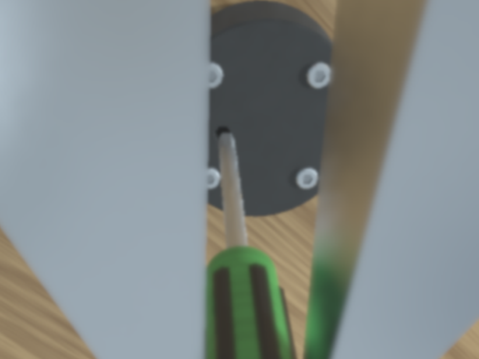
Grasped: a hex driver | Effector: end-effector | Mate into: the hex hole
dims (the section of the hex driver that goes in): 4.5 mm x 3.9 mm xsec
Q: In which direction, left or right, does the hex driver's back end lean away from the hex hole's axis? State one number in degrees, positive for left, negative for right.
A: 0
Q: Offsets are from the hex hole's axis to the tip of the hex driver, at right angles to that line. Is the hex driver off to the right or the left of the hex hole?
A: It's off to the right.
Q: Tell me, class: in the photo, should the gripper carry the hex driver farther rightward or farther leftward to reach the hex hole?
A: It should carry it farther leftward.
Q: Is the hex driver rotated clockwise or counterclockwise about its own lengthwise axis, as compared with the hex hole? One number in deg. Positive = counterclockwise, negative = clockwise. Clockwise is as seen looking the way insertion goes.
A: 0
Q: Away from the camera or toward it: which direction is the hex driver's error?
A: Toward the camera.
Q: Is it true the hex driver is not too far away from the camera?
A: Yes
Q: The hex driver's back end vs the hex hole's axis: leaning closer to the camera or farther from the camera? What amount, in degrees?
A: 0°
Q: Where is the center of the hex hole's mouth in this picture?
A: (222,134)
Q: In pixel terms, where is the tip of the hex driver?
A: (226,139)
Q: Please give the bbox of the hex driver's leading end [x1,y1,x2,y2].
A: [218, 132, 233, 146]
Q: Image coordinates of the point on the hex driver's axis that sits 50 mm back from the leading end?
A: (234,221)
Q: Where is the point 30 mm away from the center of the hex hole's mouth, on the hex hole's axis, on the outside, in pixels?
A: (226,174)
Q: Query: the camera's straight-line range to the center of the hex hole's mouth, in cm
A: 20.9 cm
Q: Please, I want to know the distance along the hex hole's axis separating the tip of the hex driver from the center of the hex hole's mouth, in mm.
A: 15.7 mm
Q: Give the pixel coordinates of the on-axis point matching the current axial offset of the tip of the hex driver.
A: (224,154)
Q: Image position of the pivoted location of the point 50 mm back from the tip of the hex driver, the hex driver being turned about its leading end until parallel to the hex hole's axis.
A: (234,221)
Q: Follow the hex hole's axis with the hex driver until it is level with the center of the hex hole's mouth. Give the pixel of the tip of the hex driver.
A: (224,120)
